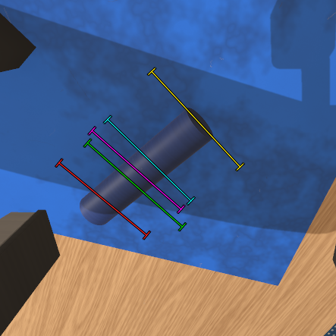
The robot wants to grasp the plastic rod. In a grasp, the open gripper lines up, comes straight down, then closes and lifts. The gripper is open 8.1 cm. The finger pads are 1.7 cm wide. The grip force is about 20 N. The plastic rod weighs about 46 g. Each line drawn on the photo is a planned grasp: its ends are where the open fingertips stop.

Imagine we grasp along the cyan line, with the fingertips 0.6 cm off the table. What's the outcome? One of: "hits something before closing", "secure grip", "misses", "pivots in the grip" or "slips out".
secure grip
